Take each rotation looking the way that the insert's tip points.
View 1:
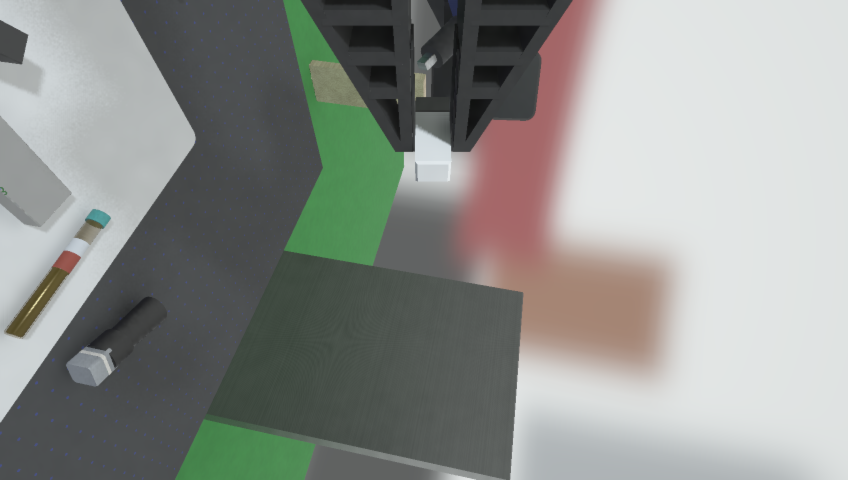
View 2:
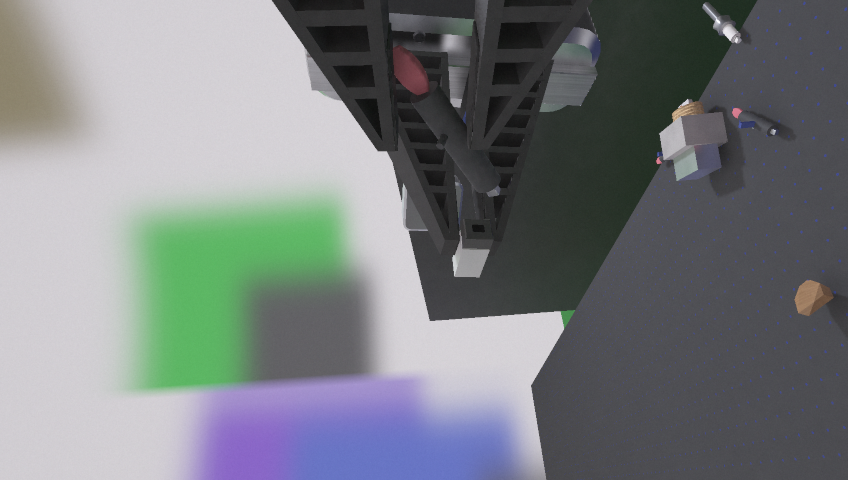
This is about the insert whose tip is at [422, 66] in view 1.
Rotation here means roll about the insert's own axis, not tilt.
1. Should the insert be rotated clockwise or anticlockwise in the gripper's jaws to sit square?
Anticlockwise

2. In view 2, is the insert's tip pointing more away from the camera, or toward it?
Away

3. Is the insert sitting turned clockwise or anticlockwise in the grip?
Clockwise
